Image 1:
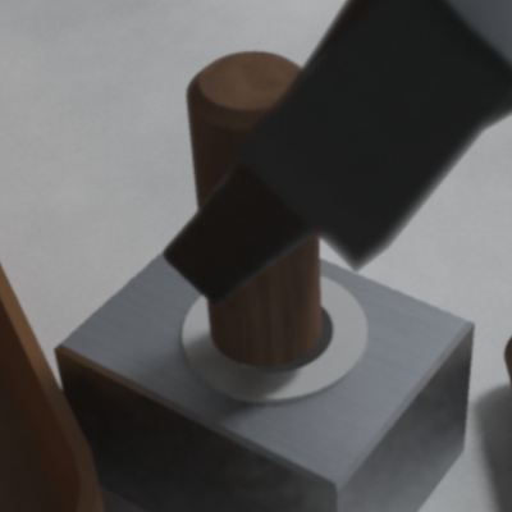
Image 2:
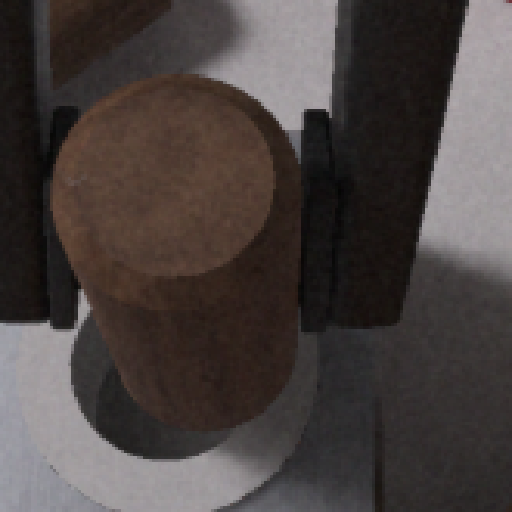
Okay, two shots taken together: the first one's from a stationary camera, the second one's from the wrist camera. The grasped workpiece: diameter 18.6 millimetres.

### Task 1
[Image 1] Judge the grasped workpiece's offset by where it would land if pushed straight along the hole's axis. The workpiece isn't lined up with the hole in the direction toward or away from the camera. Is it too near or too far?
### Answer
Too near

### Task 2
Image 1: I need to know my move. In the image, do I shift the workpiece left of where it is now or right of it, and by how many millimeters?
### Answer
Right of it, 1.5 mm
